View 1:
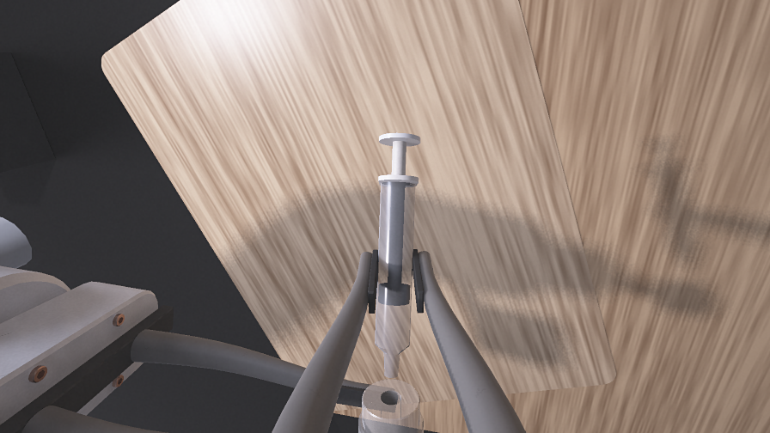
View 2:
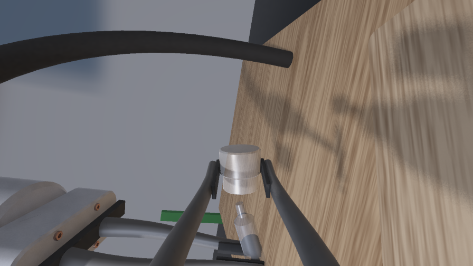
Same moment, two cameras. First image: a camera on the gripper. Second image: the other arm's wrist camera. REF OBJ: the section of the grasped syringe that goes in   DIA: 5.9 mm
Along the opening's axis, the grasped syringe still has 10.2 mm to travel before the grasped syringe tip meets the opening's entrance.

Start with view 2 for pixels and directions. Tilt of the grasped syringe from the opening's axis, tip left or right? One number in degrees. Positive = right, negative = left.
-14

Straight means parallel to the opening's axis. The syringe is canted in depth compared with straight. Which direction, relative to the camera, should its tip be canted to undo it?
Away from the camera

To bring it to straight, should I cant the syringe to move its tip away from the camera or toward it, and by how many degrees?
Tip away from the camera, 2°
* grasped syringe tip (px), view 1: [391, 375]
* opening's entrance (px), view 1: [390, 397]
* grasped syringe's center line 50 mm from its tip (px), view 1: [396, 234]
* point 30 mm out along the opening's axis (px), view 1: [391, 322]
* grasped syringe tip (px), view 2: [239, 203]
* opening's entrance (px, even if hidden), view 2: [240, 187]
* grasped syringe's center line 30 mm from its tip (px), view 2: [251, 245]
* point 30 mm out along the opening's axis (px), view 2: [242, 233]
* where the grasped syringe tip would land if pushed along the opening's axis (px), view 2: [238, 187]
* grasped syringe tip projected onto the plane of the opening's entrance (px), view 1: [391, 400]
